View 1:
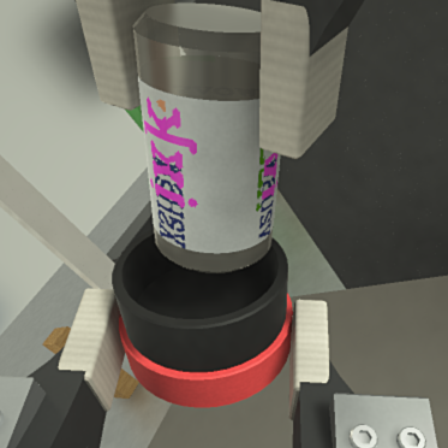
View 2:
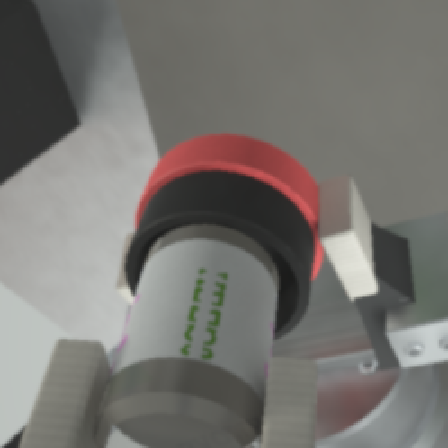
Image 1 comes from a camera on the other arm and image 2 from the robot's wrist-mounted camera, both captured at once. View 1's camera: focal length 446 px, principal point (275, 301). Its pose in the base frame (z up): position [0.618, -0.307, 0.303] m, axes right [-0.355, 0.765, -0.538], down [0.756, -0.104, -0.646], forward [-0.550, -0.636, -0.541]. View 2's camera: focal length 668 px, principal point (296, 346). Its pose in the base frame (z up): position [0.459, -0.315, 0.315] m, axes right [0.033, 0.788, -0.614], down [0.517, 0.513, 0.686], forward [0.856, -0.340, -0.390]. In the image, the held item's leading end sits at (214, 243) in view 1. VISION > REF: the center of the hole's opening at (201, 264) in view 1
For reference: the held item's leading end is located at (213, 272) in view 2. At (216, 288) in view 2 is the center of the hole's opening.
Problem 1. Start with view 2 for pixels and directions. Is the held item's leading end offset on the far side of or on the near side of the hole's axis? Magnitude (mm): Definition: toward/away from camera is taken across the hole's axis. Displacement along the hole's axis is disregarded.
5.6 mm to the near side
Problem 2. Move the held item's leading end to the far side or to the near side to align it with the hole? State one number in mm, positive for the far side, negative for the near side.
5.6
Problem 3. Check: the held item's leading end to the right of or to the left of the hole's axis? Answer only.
left
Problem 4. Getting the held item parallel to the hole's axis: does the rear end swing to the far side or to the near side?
far side
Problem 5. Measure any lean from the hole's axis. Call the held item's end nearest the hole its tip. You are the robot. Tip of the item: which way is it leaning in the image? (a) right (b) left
b
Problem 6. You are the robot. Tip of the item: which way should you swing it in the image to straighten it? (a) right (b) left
a
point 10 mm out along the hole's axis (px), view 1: (196, 224)
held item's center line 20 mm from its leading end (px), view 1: (214, 155)
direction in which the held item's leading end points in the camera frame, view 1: [-0.09, 0.74, 0.66]
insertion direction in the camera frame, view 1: [-0.02, 0.73, 0.69]
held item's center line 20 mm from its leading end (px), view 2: (198, 347)
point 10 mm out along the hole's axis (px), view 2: (207, 324)
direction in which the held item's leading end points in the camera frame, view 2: [0.04, -0.72, 0.70]
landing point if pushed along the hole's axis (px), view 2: (215, 266)
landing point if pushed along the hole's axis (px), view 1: (214, 249)
